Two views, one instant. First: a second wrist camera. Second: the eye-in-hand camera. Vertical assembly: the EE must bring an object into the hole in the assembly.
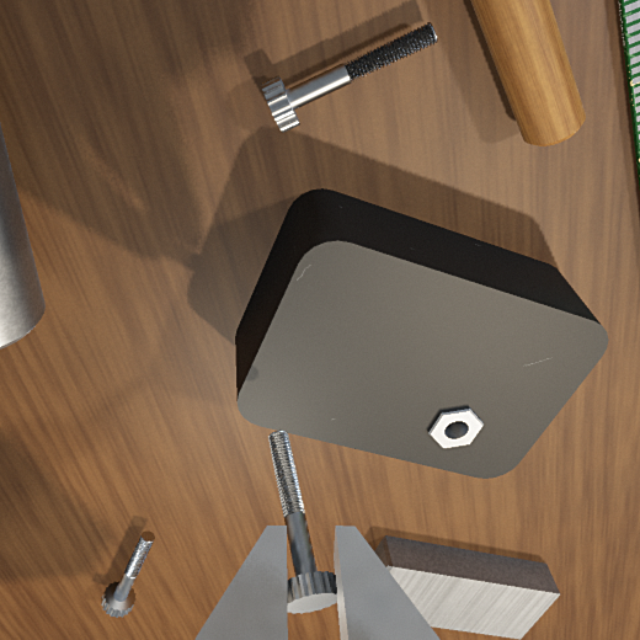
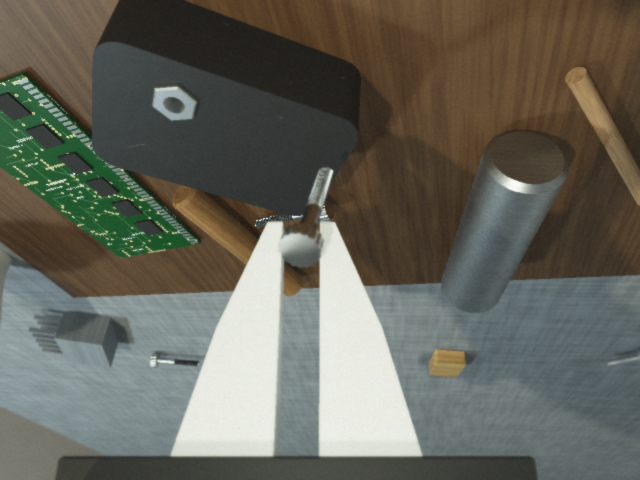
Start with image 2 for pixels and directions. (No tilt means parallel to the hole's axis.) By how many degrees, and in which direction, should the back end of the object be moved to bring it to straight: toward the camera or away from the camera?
15°, away from the camera

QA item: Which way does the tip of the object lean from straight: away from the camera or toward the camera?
The tip leans 15° away from the camera.

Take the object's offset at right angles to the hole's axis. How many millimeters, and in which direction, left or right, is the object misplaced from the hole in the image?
41.0 mm, right

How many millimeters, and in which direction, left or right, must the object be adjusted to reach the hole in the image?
41.0 mm, left

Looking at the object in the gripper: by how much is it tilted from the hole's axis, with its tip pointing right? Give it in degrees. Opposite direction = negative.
11

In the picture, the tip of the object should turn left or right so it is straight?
left

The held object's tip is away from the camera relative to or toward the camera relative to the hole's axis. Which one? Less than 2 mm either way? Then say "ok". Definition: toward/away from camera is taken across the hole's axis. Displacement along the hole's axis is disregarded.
ok
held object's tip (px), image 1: (278, 435)
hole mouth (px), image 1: (456, 430)
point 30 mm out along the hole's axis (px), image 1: (502, 545)
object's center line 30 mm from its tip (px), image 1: (310, 593)
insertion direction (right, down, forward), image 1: [-0.07, -0.55, 0.83]
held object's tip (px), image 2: (326, 172)
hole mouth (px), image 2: (174, 105)
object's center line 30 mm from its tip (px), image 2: (301, 246)
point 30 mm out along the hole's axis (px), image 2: (143, 198)
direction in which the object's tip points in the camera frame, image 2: [0.19, -0.62, 0.76]
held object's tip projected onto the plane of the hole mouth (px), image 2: (328, 143)
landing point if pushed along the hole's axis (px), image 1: (274, 399)
